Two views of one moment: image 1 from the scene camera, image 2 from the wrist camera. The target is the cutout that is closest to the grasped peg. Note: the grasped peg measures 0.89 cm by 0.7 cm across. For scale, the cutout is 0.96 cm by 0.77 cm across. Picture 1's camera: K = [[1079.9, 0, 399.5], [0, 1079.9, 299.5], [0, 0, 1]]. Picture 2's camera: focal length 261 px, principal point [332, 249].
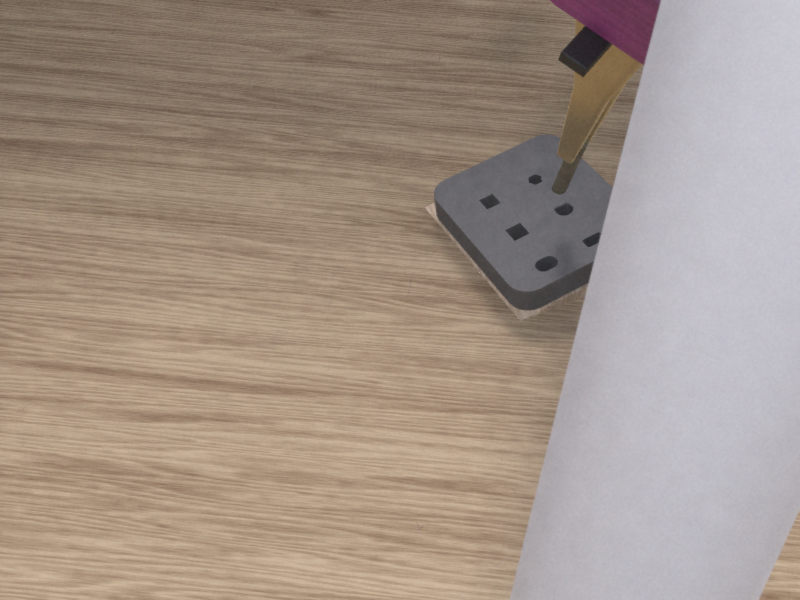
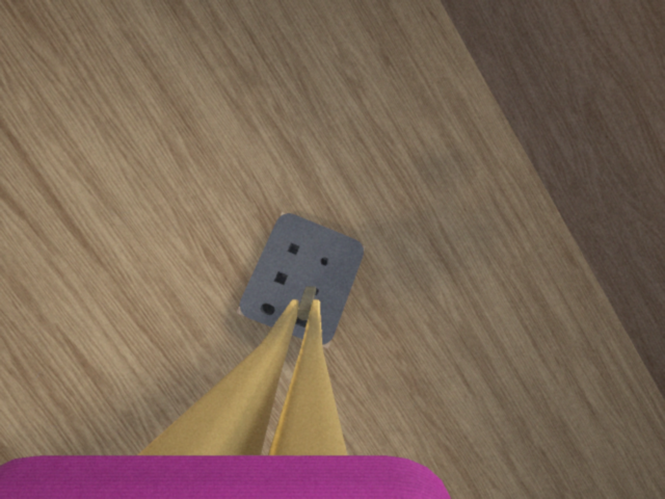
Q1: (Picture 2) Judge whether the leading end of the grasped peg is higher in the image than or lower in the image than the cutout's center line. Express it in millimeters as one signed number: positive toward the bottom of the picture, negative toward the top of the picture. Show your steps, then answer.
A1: Tip at [310, 289], cutout at [313, 290]
Gap along the axis ≈ 18.3 mm
Pushed straight in, it lands at [309, 289]
Its miss has a component of 1.2 px toward the top of the picture
Scale that way ≈ 1.16 px/mm
Offset = 1.2 / 1.16 = 1.0 mm
Answer: -1.0
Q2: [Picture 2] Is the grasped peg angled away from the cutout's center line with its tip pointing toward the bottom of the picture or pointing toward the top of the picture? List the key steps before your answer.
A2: Tip at [310, 289]
30 mm back along its center line: [306, 302]
If it were straight, that would be at [311, 288]
The difference has a component of 14.9 px toward the bottom of the picture
At about 1.46 px/mm, that's 14.9 / 1.46 = 10.2 mm
Its rear end leans asin(10.2 / 30) = 20° that way, so its tip points toward the top of the picture
Answer: up
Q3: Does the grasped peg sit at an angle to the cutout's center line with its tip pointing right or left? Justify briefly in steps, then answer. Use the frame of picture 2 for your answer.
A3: Tip at [310, 289]
30 mm back along its center line: [306, 302]
If it were straight, that would be at [311, 288]
The difference has a component of 4.8 px left
At about 1.45 px/mm, that's 4.8 / 1.45 = 3.3 mm
Its rear end leans asin(3.3 / 30) = 6° that way, so its tip points right
Answer: right
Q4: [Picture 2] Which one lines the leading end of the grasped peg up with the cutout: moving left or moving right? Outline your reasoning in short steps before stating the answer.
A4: Tip at [310, 289], cutout at [313, 290]
Gap along the axis ≈ 18.3 mm
Pushed straight in, it lands at [309, 289]
Its miss has a component of 3.3 px left
Scale that way ≈ 1.14 px/mm
Offset = 3.3 / 1.14 = 2.9 mm
Answer: right
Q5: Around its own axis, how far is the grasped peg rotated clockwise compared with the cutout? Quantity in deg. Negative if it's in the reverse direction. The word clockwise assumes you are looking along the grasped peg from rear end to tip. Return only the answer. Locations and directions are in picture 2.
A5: -22
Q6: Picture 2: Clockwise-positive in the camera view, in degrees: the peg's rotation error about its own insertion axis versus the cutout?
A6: -22°
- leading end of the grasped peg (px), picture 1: [558, 187]
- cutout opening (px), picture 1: [563, 208]
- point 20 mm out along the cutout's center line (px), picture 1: [563, 182]
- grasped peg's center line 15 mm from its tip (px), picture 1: [565, 173]
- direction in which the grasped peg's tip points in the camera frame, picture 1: [-0.08, 0.38, 0.92]
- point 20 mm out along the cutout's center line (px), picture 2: [314, 290]
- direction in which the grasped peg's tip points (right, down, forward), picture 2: [0.00, -0.17, 0.99]
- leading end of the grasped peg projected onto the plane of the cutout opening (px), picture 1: [559, 211]
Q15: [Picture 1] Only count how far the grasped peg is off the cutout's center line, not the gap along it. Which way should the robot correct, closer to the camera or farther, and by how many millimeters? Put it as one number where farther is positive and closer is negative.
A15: +1.8 mm
